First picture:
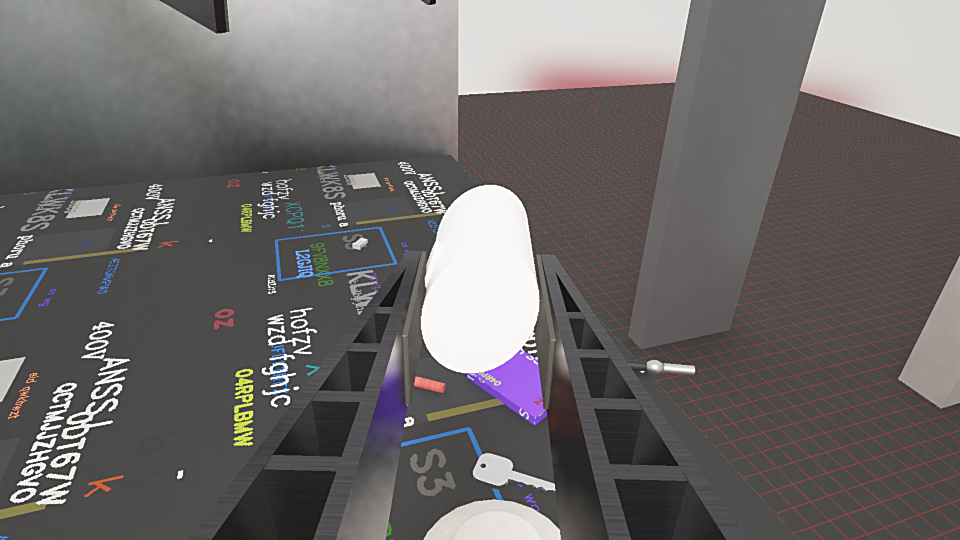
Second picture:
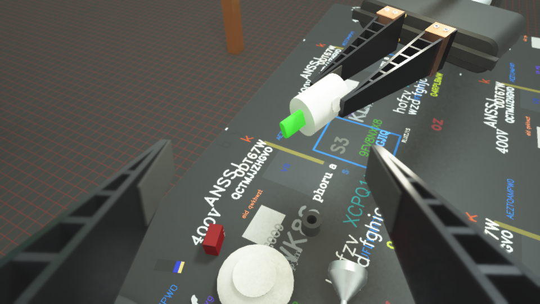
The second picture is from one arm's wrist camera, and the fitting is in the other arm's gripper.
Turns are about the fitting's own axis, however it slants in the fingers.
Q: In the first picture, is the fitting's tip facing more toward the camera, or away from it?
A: Away
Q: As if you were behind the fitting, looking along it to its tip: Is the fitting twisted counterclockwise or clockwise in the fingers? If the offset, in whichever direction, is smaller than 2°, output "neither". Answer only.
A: Clockwise
